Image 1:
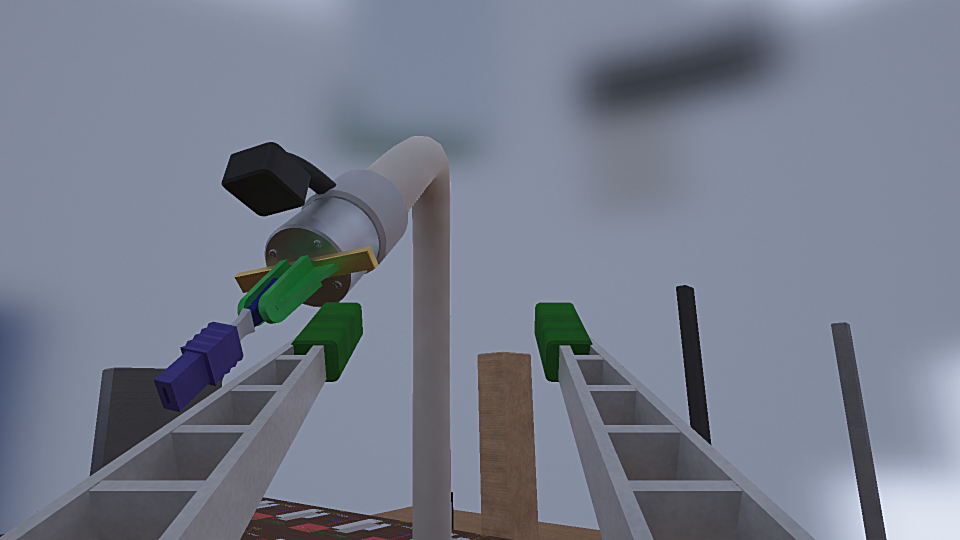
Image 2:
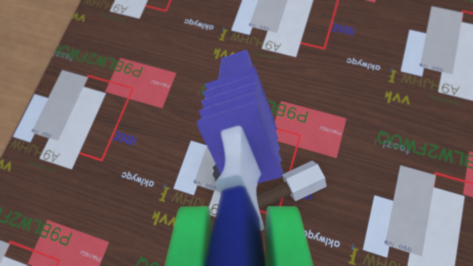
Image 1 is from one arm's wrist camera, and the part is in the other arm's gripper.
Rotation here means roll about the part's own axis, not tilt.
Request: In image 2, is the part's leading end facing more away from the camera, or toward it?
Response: Away
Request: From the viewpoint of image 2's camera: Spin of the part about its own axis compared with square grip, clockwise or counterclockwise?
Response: Counterclockwise
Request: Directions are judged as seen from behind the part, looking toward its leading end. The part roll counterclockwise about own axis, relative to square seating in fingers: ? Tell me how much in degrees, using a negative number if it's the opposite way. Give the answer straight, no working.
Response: 19
